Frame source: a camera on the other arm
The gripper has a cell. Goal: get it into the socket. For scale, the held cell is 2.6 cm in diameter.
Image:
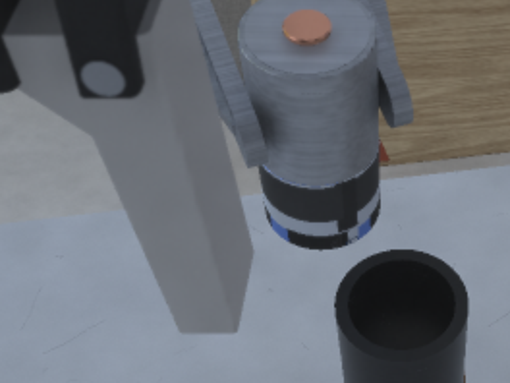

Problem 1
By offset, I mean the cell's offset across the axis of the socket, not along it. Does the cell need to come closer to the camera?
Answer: Yes.

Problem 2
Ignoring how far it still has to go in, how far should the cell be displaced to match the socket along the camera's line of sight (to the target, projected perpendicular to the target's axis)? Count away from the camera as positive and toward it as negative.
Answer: -11 mm

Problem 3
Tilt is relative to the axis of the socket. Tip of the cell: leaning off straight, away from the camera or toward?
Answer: Toward

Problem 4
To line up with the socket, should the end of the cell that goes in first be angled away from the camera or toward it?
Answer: away

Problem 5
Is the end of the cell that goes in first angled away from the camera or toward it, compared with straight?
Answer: toward

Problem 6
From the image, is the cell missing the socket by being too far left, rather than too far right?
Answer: Yes
